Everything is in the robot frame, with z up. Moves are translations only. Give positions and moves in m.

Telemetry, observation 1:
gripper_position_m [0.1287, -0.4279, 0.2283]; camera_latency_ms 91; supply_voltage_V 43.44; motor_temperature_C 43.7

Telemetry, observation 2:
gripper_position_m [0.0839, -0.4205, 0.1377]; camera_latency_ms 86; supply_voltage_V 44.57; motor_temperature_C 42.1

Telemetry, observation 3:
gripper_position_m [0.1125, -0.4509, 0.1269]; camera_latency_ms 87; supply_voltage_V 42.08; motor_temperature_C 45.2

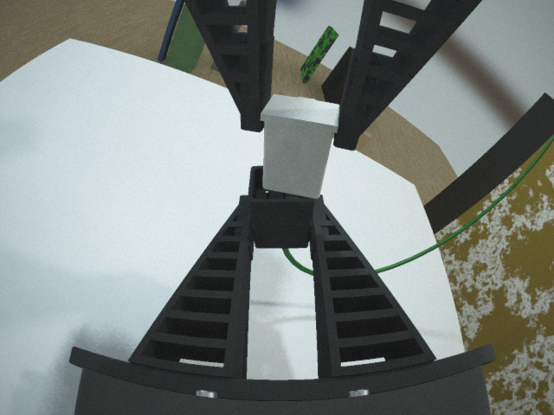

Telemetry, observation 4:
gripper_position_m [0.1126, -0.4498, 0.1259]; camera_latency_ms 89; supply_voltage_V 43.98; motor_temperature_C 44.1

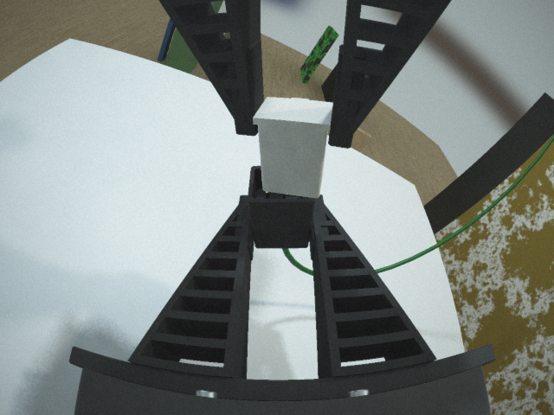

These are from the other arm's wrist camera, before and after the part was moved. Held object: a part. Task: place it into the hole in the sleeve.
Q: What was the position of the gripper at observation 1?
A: [0.1287, -0.4279, 0.2283]

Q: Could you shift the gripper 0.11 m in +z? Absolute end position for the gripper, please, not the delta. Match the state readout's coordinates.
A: [0.1126, -0.4498, 0.2359]
